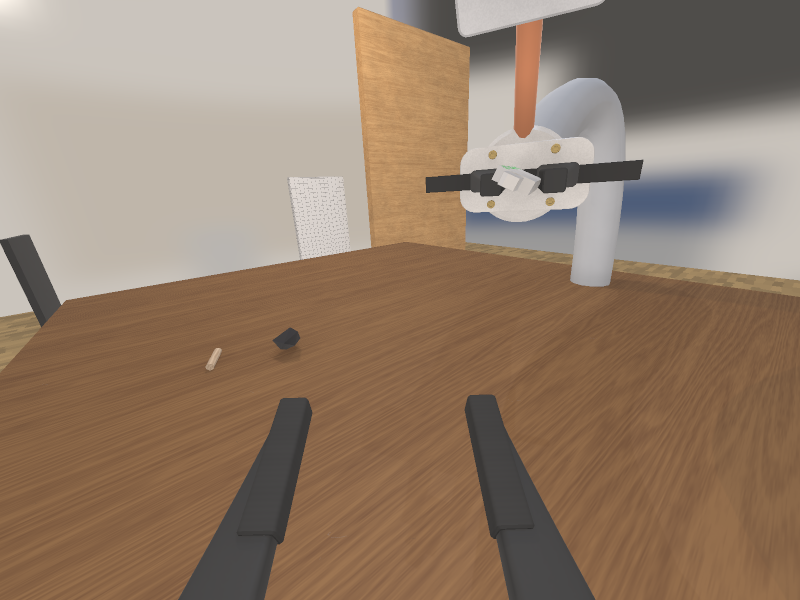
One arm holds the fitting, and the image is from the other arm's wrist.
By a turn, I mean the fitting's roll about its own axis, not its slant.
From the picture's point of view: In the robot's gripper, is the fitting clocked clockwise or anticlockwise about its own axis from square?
Clockwise
